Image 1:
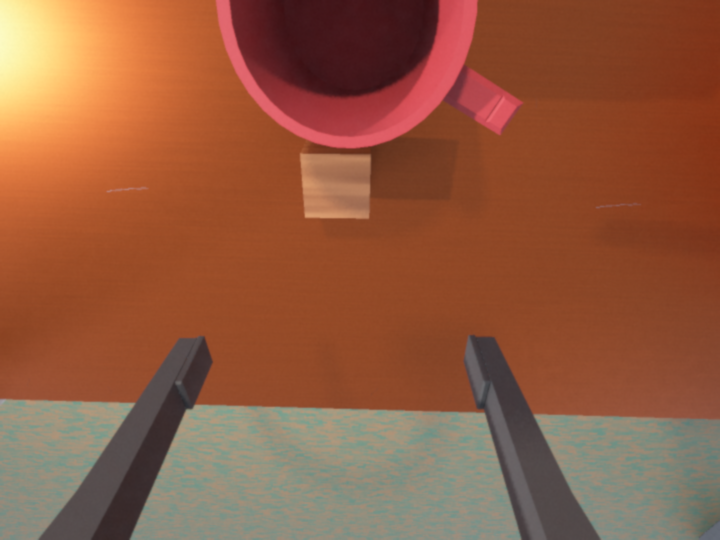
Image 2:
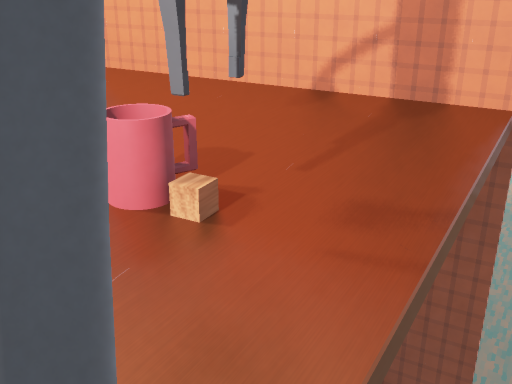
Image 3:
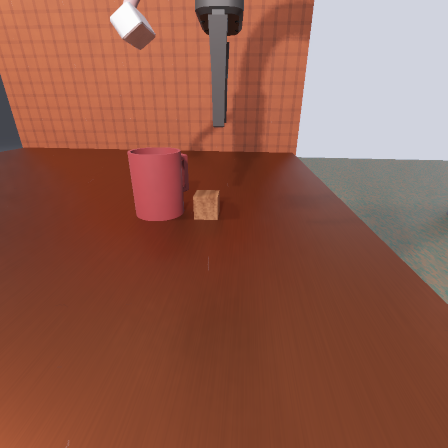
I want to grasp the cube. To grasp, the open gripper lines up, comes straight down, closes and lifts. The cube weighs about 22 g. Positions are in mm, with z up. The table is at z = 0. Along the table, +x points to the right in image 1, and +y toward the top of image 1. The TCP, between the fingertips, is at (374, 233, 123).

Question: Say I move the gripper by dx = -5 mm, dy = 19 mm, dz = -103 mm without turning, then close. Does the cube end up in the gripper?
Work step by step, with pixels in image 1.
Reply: Open fingertips: (257, 178) and (418, 176)
Their height above the table: 20 mm
Way in: clear.
The fingers overlap it by 13 mm from their tips.
Width at the pads: 32 mm
Once gripped, the pads press on it head-on.
Weight: about 22 g
Center of mass: (338, 175), 0 mm horizontally from the middle of where it's gripped
The pads can hold that.
Answer: Yes.
